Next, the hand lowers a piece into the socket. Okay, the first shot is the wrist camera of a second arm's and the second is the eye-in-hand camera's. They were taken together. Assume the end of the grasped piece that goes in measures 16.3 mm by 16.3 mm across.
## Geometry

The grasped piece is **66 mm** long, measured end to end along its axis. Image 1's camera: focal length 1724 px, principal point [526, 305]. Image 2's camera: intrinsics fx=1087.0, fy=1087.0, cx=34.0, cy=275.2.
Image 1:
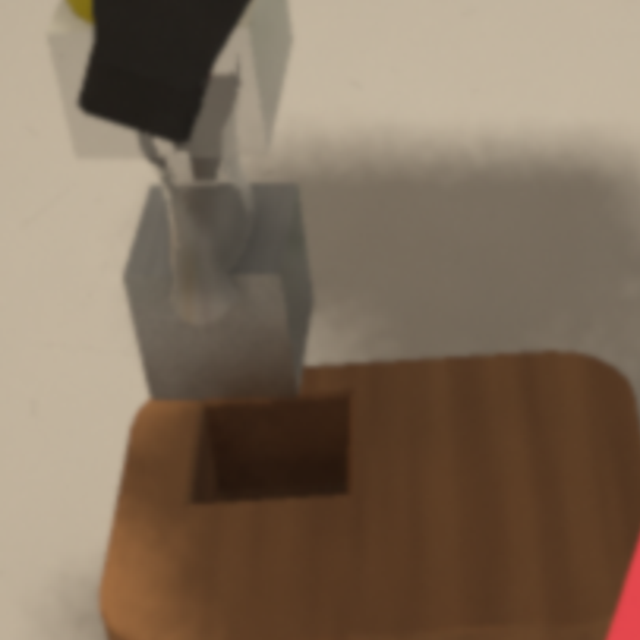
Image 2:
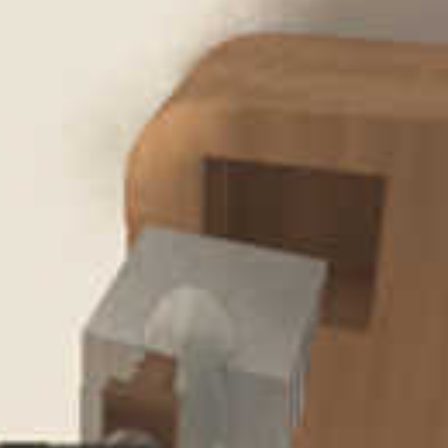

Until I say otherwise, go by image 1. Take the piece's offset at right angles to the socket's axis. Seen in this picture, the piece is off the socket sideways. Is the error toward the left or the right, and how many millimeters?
Toward the left, 3 mm
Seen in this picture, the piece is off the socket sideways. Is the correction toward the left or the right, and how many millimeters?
Toward the right, 3 mm
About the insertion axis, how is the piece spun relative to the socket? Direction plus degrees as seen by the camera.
CW 4.1°
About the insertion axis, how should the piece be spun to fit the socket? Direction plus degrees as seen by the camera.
CCW 4.1°
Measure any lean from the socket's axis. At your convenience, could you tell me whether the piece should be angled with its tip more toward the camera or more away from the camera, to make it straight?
Toward
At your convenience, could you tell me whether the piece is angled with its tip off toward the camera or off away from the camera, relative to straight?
Away
